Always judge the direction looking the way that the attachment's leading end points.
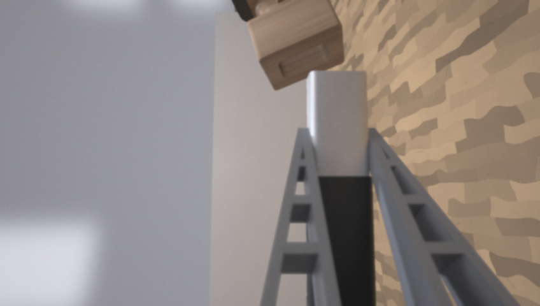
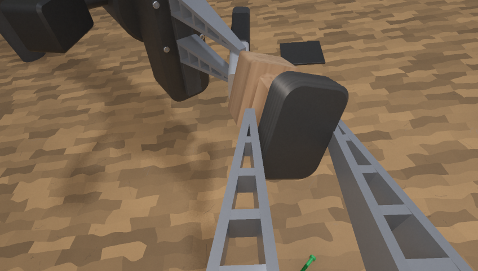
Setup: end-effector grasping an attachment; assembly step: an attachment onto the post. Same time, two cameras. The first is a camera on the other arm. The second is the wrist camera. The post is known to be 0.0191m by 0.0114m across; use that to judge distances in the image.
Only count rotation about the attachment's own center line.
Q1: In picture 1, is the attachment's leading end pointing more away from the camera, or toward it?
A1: toward

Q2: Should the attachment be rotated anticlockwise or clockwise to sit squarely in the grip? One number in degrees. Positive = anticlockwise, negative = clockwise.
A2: 12
